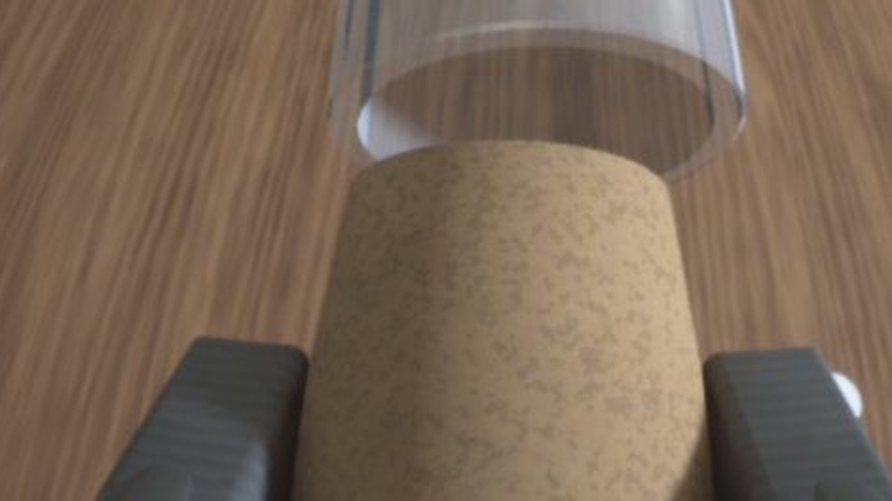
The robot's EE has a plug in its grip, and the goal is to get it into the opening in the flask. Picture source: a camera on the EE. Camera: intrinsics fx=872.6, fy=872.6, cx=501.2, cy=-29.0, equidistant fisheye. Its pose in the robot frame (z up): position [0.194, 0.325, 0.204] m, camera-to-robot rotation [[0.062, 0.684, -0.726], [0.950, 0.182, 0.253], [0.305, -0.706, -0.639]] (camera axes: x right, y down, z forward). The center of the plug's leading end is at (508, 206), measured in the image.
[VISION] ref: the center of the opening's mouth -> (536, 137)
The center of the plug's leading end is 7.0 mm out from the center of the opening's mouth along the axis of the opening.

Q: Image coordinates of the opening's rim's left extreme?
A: (360, 138)
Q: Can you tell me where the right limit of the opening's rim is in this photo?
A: (711, 132)
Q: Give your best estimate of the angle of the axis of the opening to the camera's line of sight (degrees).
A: 64.9°
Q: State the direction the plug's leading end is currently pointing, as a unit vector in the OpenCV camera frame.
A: [0.02, -0.81, 0.59]
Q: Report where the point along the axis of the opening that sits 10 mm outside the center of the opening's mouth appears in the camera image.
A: (539, 236)
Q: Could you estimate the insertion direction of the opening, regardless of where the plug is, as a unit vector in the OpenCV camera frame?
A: [0.00, -0.81, 0.59]
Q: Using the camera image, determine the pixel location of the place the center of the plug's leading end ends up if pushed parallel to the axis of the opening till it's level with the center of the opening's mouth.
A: (508, 138)
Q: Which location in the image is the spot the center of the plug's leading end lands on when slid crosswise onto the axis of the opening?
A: (538, 206)
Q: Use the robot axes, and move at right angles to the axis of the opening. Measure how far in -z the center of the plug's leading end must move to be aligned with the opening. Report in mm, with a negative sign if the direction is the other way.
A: -0.9
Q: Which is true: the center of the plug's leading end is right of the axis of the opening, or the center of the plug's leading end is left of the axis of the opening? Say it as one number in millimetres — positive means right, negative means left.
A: -2.8
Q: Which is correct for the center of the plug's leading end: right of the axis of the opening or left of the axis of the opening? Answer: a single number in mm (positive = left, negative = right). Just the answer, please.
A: 2.8
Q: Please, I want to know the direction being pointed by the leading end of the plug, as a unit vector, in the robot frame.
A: [-0.98, 0.02, 0.20]
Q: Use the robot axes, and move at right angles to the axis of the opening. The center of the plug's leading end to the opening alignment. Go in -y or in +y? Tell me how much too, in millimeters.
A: +y, 2.6 mm
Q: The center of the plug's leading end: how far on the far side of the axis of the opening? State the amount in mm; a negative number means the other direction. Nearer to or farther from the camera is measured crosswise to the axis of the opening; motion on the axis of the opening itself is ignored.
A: 0.0
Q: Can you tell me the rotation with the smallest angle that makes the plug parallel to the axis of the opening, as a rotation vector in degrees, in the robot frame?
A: [0, 0, 1]
